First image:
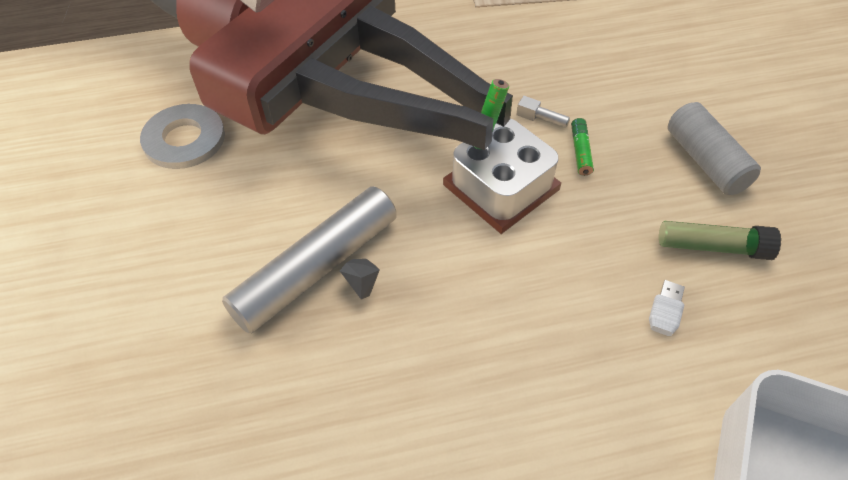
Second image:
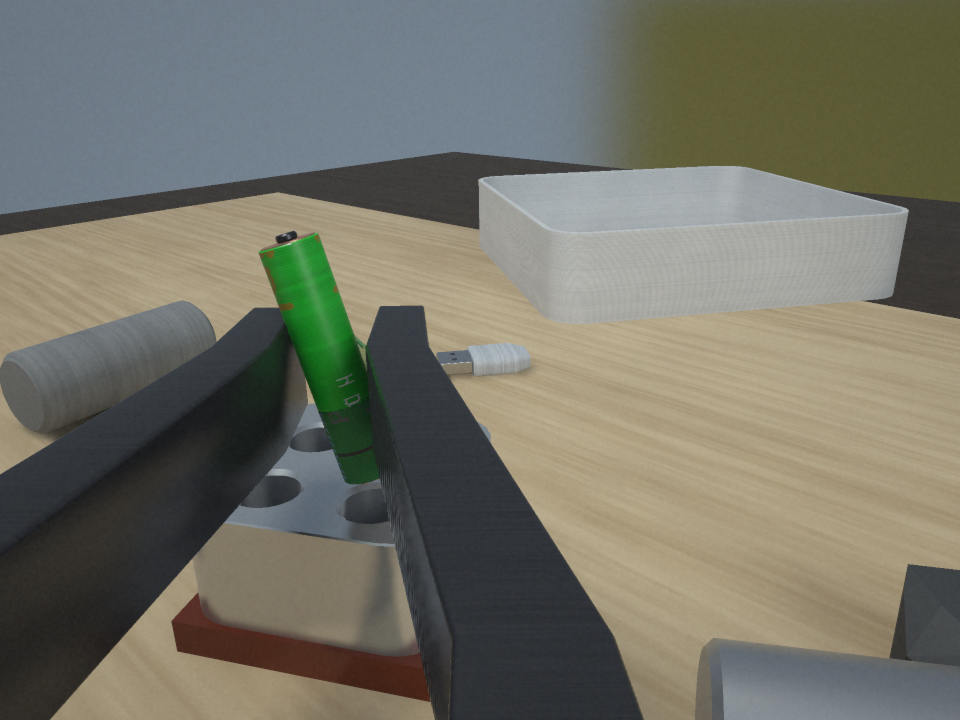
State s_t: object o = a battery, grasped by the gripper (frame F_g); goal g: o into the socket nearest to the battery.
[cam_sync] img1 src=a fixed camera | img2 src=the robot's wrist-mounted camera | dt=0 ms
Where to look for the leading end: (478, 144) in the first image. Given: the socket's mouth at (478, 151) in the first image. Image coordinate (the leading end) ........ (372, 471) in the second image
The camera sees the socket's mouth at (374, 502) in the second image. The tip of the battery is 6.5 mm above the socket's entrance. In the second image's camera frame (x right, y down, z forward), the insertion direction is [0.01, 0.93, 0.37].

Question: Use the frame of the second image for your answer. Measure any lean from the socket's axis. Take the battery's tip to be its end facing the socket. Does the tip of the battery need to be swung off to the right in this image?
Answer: No.

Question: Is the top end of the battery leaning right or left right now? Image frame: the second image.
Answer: Left

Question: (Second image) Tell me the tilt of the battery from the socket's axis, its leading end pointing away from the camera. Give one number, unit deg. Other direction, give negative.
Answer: -8.1

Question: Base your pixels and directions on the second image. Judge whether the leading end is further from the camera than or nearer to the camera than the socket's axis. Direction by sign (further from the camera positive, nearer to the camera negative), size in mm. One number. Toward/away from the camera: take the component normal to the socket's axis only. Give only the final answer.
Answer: 0

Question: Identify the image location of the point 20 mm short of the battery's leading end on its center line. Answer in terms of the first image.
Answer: (488, 117)

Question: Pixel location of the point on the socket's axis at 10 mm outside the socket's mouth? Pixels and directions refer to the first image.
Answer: (479, 140)

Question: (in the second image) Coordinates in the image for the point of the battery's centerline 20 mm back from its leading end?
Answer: (335, 371)

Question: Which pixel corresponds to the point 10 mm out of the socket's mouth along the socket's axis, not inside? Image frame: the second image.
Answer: (370, 454)

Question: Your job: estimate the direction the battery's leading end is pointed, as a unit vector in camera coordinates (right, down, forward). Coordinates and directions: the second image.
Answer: [0.29, 0.92, 0.26]

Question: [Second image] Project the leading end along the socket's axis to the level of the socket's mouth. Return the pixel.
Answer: (374, 502)

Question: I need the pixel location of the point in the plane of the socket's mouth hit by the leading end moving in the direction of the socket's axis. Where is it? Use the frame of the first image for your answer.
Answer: (478, 151)
